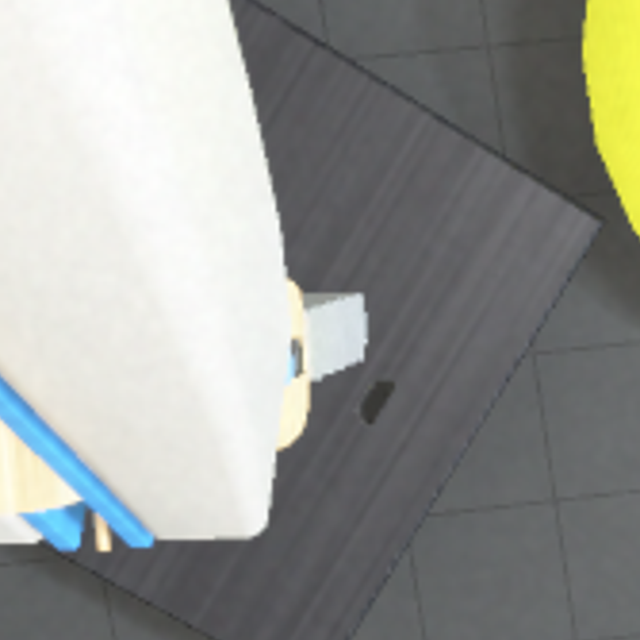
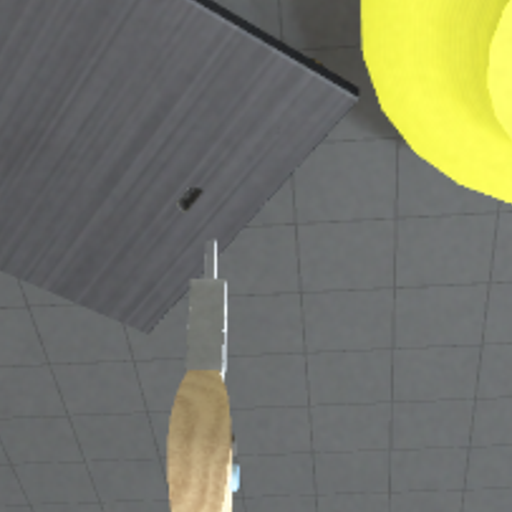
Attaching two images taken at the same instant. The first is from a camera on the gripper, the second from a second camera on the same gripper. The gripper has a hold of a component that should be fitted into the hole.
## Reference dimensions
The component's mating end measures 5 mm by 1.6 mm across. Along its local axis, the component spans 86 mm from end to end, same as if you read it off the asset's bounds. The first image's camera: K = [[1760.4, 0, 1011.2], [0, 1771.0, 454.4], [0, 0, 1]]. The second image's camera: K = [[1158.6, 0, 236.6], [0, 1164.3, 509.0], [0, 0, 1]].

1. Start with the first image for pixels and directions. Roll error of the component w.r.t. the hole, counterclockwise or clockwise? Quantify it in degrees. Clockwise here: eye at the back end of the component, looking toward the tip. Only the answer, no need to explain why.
counterclockwise, 33 degrees
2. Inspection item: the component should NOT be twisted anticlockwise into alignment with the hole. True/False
True
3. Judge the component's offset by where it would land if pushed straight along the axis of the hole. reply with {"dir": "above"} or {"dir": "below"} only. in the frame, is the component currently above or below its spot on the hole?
{"dir": "above"}
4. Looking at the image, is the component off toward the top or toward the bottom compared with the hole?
It's off toward the top of the image.
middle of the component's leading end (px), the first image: (357, 318)
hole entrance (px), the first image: (373, 400)
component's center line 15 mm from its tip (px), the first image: (315, 333)
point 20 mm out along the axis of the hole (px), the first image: (324, 427)
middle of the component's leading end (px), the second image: (211, 250)
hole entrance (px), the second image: (188, 198)
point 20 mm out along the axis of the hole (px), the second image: (182, 288)
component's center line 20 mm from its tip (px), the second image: (206, 355)
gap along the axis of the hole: 23 mm
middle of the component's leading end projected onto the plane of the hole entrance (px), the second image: (216, 144)
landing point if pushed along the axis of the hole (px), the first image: (410, 300)
